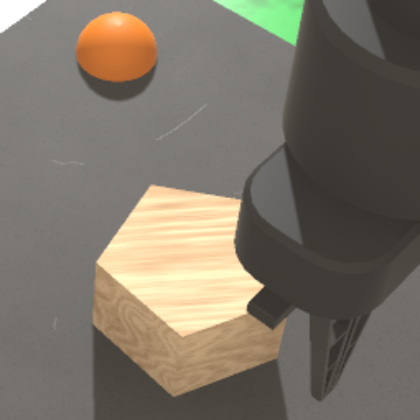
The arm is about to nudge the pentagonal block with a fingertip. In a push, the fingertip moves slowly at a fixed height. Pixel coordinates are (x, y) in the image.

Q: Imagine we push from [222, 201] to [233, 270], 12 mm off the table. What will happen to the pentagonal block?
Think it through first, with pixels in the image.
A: In the image, it goes mostly down.
The center of mass is at [192, 286]. Projected to the push's height, it's at [190, 299].
The push's line passes right of the center of mass.
Pushing down, right of the center of mass, turns it clockwise.
Answer: It slides, and turns clockwise by about 20° (seen from above).
